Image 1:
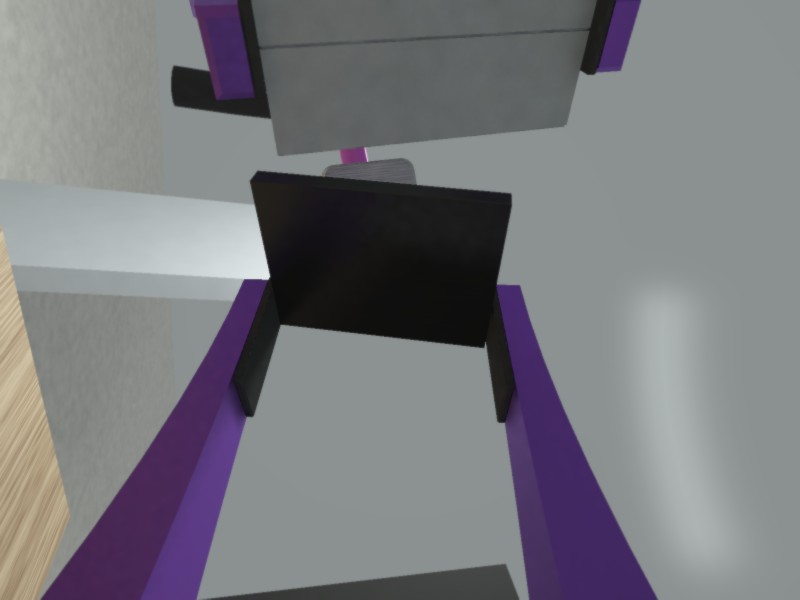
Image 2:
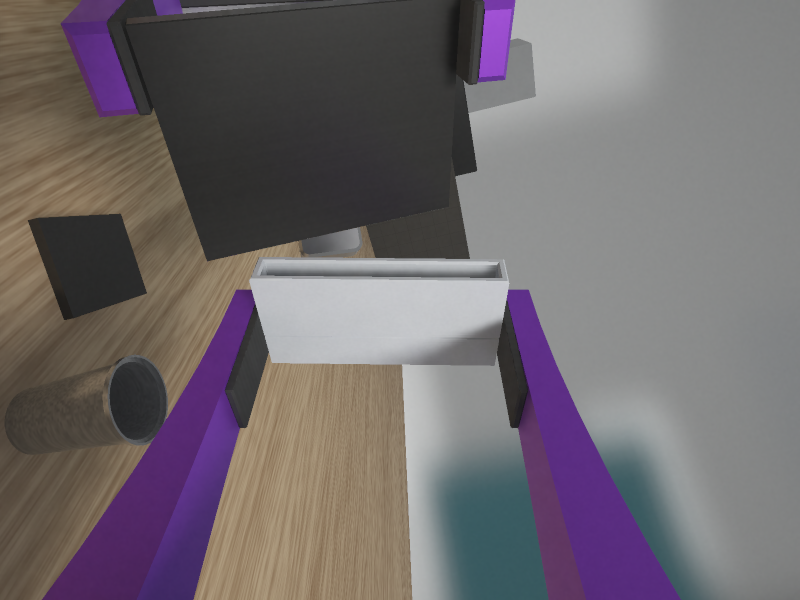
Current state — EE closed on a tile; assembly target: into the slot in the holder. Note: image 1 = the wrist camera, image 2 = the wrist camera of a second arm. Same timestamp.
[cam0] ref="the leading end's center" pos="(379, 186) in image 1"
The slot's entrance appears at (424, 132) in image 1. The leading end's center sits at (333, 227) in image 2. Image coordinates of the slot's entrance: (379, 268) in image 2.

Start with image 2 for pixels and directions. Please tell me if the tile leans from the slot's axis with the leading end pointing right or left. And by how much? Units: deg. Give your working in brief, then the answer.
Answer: Leading end at (333, 227)
30 mm back along its center line: (318, 101)
If it were straight, that would be at (319, 101)
The difference has a component of 0.9 px left
At about 5.02 px/mm, that's 0.9 / 5.02 = 0.2 mm
Its rear end leans asin(0.2 / 30) = 0° that way
Answer: 0°

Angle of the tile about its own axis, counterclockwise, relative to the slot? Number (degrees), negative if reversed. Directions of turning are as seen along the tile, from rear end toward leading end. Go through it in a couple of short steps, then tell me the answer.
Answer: Across its leading end, its midline runs from (206, 255) to (444, 202)
Matched to the slot, that would run from (212, 227) to (456, 228)
So it's rolled about 23° counterclockwise
Answer: +23

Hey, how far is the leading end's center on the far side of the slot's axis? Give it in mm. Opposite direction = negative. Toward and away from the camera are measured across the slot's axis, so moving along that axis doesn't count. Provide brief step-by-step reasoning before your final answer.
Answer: Image 2: leading end at (333, 227), slot at (379, 268)
Image 1: leading end at (379, 186), slot at (424, 132)
Let g be the gap along the axis, d the offset away from image 2's camera, and s the offset to the right in image 2
s ≈ -10.4 mm
In image 2 it looks 10.4 mm out along the axis: 0.79 g + 0.62 d + 0.03 s = 10.4
In image 1 it looks 12.0 mm out along the axis: 0.92 g + 0.39 d - 0.07 s = 12.0
Solving: g = 10.7 mm, d = 3.6 mm
Answer: +3.6

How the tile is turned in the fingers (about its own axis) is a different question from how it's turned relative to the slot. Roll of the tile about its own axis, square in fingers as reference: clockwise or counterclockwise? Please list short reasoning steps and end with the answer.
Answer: Across its leading end, its midline runs from (206, 255) to (444, 202)
Square in the fingers, that would run from (205, 247) to (449, 209)
So it's rolled about 7° counterclockwise
Answer: Counterclockwise
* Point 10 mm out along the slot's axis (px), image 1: (423, 173)
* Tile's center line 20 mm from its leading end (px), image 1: (380, 256)
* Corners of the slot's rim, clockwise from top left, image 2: (264, 260), (497, 263), (499, 276), (259, 274)
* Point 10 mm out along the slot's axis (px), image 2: (378, 235)
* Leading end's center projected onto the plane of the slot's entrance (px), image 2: (338, 262)
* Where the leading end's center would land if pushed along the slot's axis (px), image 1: (378, 141)

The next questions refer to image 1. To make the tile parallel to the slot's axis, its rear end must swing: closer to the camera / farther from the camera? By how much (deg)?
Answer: 0°

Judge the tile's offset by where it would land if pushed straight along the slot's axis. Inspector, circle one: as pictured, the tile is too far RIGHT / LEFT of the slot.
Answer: Left

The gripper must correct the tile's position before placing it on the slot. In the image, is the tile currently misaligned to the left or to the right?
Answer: To the left
